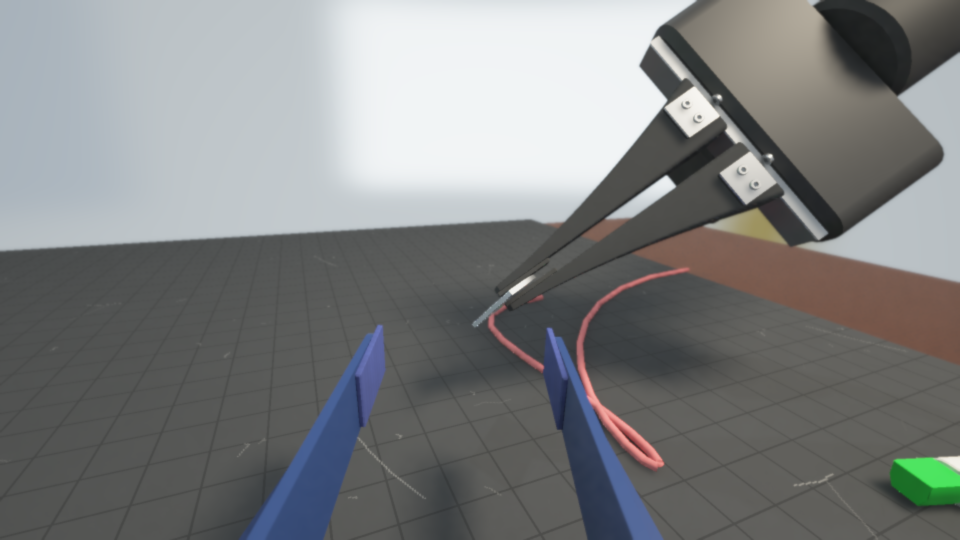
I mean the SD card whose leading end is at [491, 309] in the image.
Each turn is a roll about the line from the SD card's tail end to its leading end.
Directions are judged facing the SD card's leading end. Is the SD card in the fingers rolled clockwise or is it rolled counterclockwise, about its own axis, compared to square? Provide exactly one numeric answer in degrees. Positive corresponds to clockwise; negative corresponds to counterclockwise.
-5
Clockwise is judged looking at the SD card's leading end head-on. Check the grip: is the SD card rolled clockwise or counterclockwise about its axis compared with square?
Counterclockwise
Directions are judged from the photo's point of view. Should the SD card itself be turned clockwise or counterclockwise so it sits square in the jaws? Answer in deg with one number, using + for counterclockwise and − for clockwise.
-5
